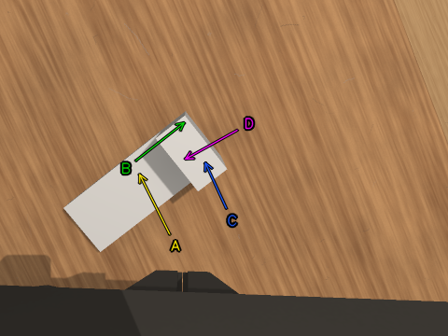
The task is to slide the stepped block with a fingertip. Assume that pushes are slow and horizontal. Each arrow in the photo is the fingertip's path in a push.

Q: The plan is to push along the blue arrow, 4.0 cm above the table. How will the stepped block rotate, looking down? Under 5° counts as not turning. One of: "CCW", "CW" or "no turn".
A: CCW

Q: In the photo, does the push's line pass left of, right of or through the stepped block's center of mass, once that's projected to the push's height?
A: Right of it

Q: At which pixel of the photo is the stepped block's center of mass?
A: (160, 169)

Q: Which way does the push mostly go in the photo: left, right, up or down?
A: up
